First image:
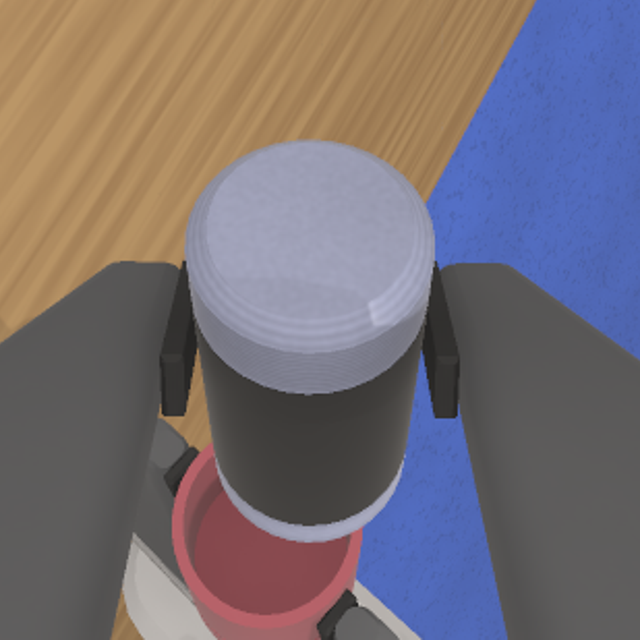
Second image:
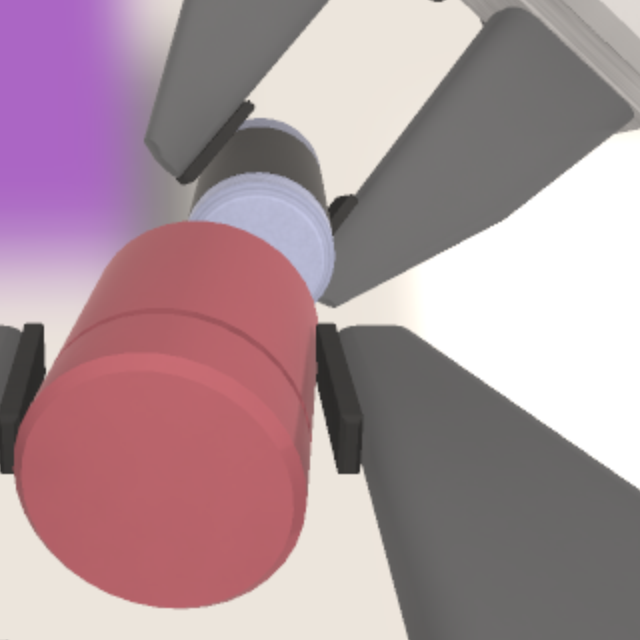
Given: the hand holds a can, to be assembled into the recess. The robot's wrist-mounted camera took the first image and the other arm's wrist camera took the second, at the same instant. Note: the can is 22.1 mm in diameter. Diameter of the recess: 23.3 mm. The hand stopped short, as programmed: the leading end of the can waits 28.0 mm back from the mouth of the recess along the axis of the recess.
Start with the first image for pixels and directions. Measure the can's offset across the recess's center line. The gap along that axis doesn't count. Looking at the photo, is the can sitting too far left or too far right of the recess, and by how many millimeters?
Too far right, 6 mm
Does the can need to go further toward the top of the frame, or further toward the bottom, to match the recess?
Further toward the bottom
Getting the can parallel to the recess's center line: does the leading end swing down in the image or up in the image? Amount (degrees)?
7 degrees up
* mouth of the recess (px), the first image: [267, 518]
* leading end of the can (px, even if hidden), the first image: [309, 449]
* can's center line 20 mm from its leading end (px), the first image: [309, 366]
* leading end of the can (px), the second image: [257, 260]
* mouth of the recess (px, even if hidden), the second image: [203, 326]
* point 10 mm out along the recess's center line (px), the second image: [215, 287]
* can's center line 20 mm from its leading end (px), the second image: [259, 216]
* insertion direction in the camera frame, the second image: [-0.17, 0.28, -0.95]
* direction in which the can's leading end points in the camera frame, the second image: [-0.09, 0.20, -0.98]
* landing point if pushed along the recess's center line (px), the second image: [234, 364]
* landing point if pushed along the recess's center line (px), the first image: [308, 512]
